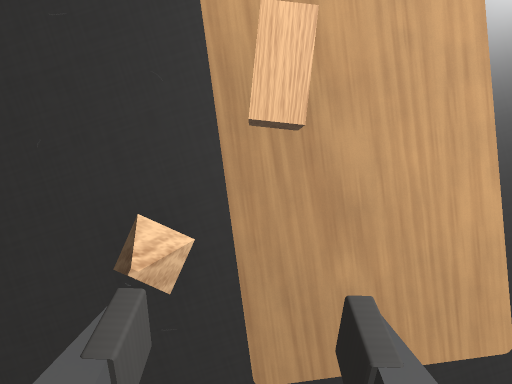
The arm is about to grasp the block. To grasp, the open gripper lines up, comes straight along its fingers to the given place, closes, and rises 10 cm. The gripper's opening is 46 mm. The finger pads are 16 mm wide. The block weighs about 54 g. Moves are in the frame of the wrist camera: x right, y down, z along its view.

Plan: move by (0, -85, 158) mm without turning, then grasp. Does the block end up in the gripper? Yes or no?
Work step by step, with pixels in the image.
Open fingertips: (219, 114) and (285, 116)
Their height above the table: 11 mm
Way in: a finger hits the block at (298, 124).
Answer: No

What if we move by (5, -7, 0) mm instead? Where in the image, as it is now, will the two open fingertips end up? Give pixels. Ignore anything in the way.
(168, 290) and (358, 296)

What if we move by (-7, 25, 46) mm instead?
(168, 339) and (290, 343)

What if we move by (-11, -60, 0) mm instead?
(104, 70) and (294, 79)

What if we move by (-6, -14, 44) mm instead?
(169, 237) and (294, 241)

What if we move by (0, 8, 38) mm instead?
(182, 301) and (313, 306)

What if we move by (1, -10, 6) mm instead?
(159, 269) and (337, 275)

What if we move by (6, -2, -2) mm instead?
(171, 313) and (364, 319)
